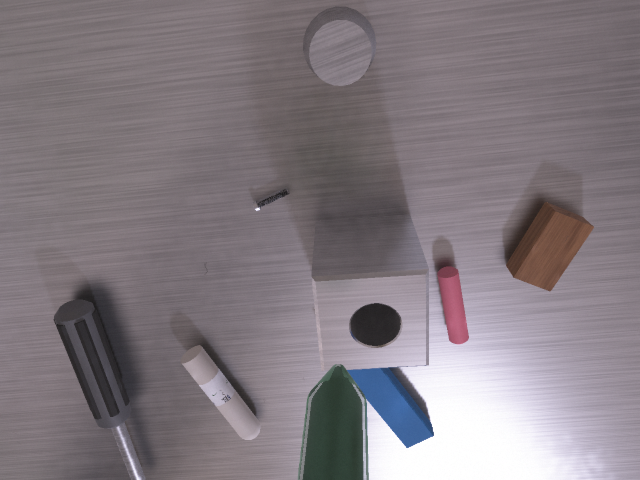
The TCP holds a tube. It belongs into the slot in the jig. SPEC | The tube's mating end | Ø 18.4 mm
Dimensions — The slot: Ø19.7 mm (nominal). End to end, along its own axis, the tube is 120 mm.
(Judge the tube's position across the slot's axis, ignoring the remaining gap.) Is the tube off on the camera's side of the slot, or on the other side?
the camera's side

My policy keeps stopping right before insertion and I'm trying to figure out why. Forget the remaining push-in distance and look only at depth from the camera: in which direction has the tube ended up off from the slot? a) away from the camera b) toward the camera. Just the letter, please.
b

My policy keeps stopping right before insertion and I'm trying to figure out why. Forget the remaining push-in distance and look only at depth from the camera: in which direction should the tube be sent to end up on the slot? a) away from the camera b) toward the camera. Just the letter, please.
a

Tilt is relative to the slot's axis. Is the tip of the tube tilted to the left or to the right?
The tip is tilted to the right.

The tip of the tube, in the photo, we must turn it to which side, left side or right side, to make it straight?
left

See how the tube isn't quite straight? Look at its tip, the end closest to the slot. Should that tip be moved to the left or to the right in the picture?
Left

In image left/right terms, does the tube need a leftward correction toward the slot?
No

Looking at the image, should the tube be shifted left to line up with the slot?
No

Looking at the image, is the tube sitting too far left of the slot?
Yes
